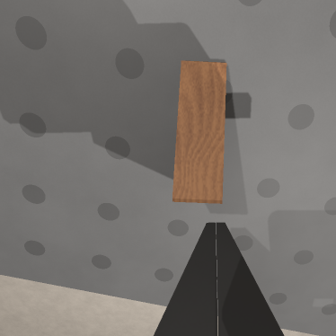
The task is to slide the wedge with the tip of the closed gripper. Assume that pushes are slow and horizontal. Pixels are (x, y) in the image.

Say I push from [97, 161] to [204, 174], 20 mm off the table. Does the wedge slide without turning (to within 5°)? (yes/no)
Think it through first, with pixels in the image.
In the image, it goes mostly right.
The center of mass is at [201, 140].
The push's line passes below the center of mass.
Pushing right, below the center of mass, turns it counterclockwise.
Answer: no
